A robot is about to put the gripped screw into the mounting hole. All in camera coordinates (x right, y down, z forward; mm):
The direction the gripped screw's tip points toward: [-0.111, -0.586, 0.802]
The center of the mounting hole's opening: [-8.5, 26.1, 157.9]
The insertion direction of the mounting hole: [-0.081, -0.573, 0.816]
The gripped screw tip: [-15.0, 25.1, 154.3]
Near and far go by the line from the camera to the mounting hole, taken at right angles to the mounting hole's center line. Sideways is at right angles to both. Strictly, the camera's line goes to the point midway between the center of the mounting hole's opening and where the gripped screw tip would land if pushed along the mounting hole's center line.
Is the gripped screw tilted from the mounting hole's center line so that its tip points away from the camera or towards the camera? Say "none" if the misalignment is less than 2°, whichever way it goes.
none
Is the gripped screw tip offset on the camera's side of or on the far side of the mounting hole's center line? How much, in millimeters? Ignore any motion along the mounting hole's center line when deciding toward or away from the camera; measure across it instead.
Camera's side, 2.8 mm
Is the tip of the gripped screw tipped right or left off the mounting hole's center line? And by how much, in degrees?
Left, 2°
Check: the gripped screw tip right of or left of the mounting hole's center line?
Left
